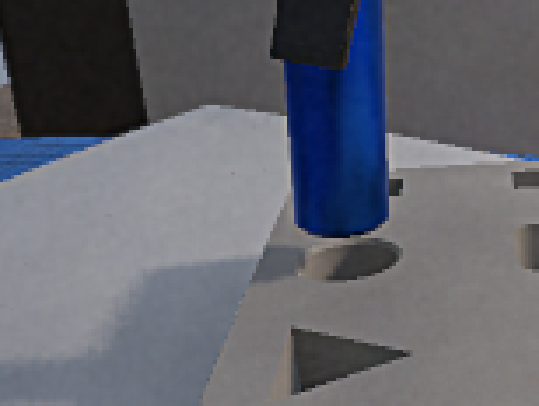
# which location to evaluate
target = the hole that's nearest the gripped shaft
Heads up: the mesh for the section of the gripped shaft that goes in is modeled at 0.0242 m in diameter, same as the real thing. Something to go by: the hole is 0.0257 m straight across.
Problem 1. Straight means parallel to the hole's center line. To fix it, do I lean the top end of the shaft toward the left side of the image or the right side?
Left side
